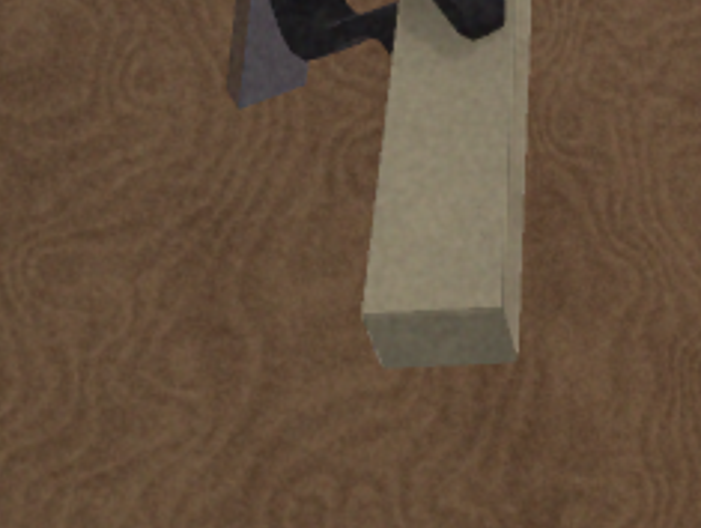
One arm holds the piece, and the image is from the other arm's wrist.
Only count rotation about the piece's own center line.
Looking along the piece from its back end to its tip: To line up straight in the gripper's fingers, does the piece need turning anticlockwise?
yes

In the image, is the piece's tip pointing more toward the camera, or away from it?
toward

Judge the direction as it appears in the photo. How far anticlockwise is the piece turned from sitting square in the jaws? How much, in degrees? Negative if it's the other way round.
20

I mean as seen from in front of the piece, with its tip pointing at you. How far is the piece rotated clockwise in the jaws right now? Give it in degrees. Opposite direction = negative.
-20

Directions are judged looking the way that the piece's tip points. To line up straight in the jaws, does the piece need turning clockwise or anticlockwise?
anticlockwise
